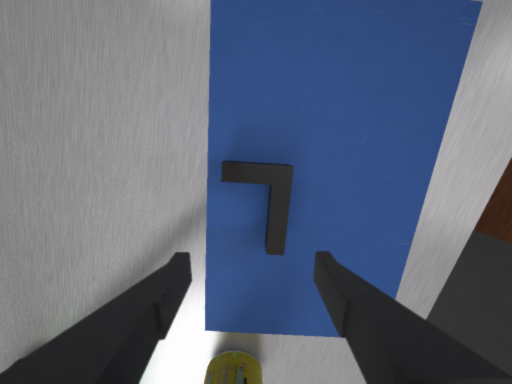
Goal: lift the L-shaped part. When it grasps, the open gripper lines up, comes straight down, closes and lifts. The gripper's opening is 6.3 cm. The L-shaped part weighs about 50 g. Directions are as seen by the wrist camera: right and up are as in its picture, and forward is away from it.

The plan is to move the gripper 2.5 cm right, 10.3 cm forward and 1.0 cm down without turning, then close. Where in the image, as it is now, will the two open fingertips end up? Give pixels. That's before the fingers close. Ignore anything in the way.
(248, 236) and (307, 236)

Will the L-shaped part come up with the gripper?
Yes

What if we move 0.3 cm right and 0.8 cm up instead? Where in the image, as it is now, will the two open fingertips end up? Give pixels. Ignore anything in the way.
(198, 251) and (320, 251)

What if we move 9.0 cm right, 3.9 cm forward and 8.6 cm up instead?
(335, 125) and (422, 125)
